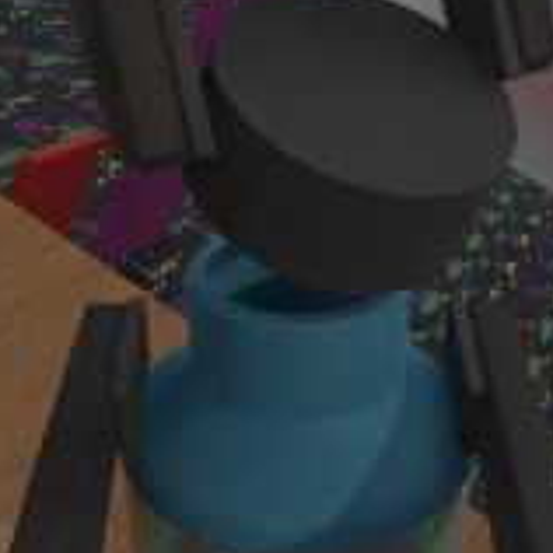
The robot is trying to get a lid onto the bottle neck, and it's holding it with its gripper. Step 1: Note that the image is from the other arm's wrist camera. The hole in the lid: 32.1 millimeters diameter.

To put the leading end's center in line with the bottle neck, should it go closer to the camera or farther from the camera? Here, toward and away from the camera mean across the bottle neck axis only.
Farther

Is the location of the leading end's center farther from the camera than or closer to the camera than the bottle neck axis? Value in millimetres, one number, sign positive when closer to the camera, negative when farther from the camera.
6.7

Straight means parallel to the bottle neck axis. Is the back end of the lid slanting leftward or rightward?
It slants rightward.

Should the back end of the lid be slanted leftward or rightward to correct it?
It should be slanted leftward.

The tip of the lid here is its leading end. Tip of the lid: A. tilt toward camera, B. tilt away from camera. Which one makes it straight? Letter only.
A

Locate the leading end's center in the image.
(326, 179)

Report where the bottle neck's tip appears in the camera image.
(297, 267)

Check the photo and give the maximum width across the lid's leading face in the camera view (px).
297 px

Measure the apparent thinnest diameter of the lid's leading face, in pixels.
193 px

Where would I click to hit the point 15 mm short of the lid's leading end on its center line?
(365, 88)

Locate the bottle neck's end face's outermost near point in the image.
(295, 323)

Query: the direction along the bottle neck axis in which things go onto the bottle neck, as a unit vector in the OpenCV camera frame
[0.00, 0.86, 0.52]

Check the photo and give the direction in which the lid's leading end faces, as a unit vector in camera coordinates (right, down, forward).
[-0.28, 0.60, 0.75]

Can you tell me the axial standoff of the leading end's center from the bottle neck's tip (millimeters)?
16.0 mm

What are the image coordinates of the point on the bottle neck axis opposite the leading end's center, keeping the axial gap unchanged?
(298, 158)

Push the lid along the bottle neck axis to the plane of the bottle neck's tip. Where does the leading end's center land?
(324, 292)
